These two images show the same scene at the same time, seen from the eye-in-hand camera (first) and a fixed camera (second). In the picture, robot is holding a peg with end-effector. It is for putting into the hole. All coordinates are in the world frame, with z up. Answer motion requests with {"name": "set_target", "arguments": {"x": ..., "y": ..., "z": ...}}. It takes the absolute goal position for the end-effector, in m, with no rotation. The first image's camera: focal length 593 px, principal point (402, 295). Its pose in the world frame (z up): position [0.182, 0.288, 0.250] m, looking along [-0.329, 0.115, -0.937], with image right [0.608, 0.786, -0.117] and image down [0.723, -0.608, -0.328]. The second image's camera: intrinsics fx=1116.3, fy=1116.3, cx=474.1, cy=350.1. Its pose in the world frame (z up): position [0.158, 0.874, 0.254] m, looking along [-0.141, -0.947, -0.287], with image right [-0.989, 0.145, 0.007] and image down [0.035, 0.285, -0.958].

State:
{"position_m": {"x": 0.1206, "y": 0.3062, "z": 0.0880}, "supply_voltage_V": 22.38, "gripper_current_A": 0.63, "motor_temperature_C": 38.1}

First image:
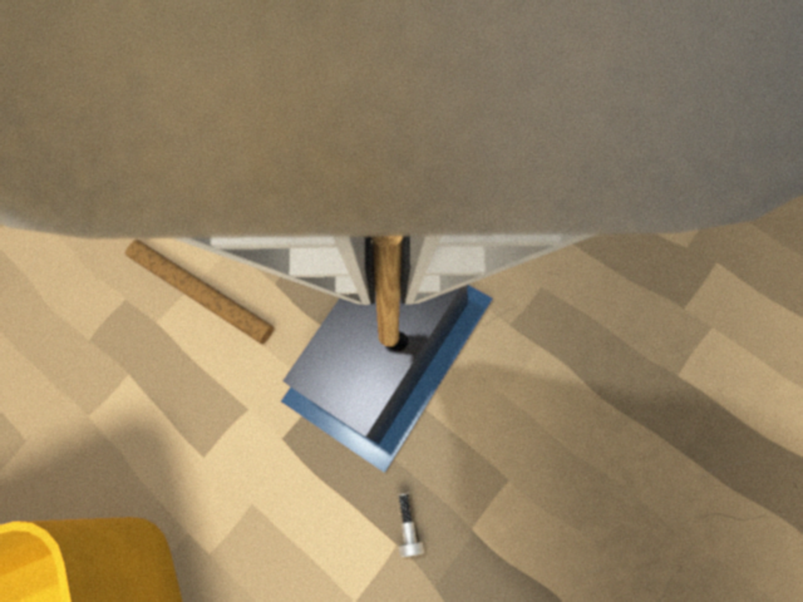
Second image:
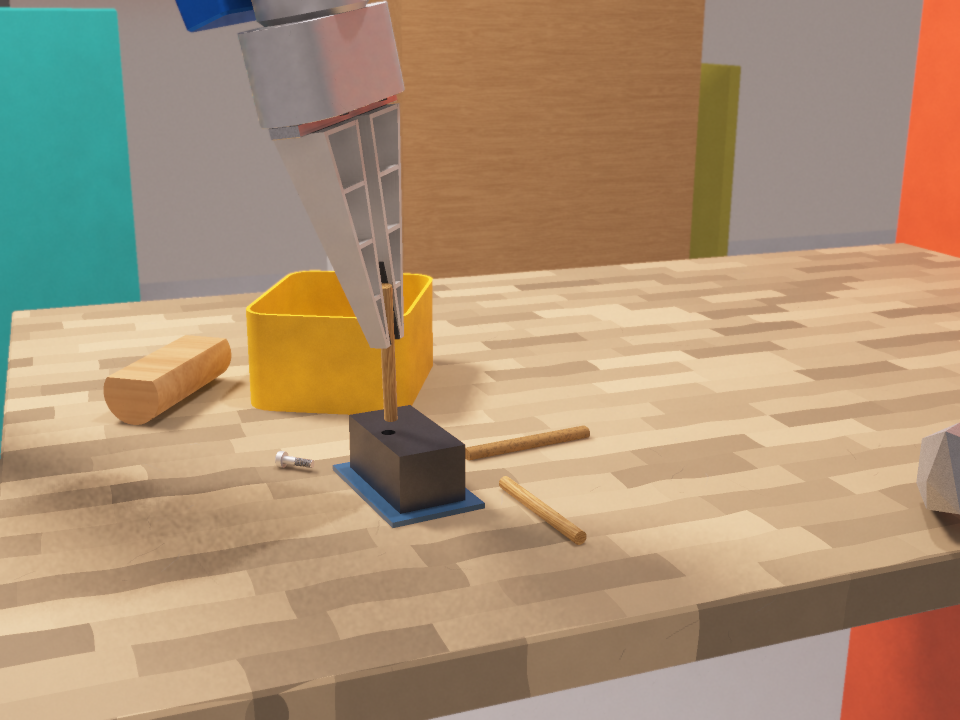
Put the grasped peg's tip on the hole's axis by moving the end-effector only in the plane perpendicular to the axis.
{"name": "set_target", "arguments": {"x": 0.1223, "y": 0.3084, "z": 0.0880}}
